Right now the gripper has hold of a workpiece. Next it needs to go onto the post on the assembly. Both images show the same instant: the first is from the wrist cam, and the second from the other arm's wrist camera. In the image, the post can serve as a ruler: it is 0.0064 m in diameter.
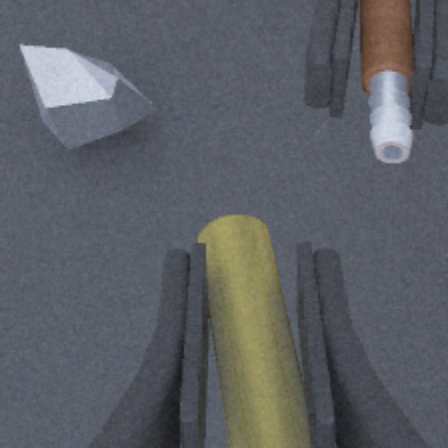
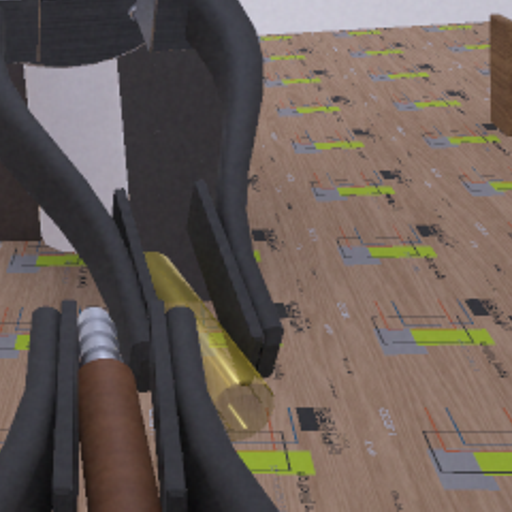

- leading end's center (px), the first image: [232, 236]
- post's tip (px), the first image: [392, 152]
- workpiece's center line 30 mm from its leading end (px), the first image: [266, 411]
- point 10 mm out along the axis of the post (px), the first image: [394, 206]
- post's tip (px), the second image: [93, 320]
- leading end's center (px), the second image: [243, 412]
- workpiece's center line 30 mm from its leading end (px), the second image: [167, 307]
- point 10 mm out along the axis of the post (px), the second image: [87, 284]
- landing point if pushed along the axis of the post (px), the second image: [246, 423]
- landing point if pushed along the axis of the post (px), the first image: [234, 223]

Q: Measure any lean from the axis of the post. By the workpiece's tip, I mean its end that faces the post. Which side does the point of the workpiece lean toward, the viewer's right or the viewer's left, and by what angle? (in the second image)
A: The viewer's right, 14°

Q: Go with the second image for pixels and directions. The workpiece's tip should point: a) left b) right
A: a

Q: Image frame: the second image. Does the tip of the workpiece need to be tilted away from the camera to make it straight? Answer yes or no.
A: no

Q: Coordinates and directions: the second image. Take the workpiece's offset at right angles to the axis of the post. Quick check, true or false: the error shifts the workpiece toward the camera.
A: False

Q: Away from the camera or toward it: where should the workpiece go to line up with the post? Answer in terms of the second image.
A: Toward it

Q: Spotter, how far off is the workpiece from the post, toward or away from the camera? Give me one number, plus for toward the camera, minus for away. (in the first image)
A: -21 mm

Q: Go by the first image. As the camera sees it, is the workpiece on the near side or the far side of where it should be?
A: the far side

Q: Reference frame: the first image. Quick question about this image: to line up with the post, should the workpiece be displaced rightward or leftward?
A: It should be displaced rightward.

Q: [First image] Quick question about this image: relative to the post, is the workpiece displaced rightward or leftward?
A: It's displaced leftward.
